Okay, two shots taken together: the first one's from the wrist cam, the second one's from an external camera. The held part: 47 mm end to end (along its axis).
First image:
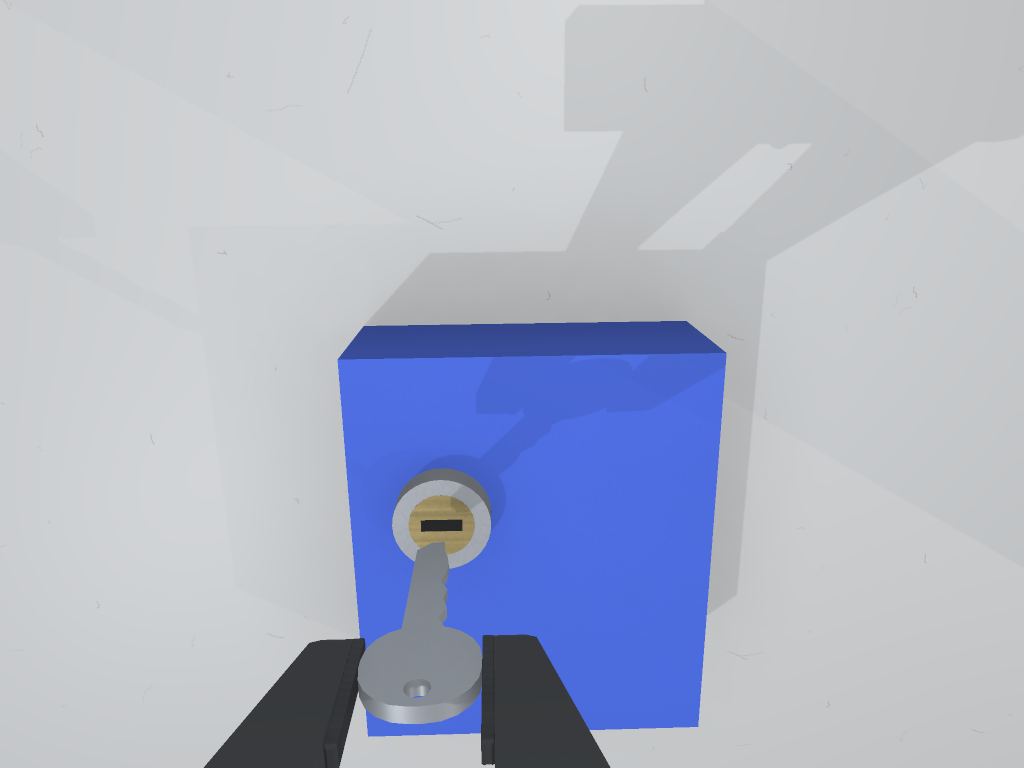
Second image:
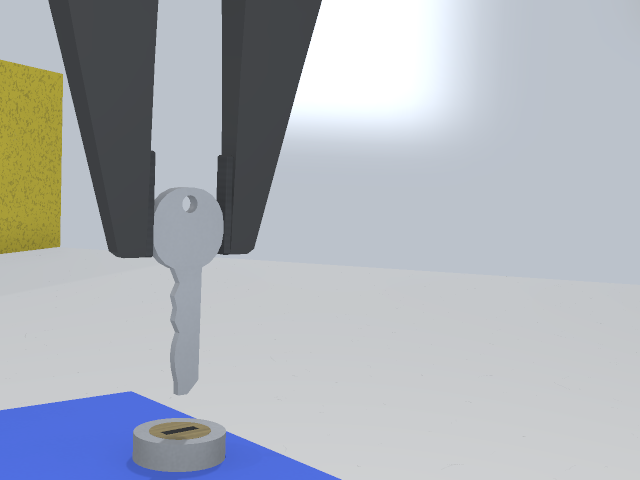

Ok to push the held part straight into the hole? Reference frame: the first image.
Yes. It's lined up and straight, so push it straight in.
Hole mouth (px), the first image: (441, 525)
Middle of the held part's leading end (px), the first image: (439, 546)
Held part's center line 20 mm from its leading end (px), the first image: (430, 603)
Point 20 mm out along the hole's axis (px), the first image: (435, 575)
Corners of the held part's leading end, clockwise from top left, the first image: (432, 542), (444, 542), (445, 550), (433, 551)
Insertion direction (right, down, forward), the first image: [-0.03, -0.29, 0.96]
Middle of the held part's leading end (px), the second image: (180, 394)
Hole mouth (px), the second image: (180, 430)
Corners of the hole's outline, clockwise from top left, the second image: (160, 432), (193, 426), (199, 428), (166, 435)
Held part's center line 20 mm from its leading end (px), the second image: (183, 307)
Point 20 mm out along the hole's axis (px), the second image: (182, 344)
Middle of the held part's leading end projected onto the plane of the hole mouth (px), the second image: (179, 430)
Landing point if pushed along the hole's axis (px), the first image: (441, 526)
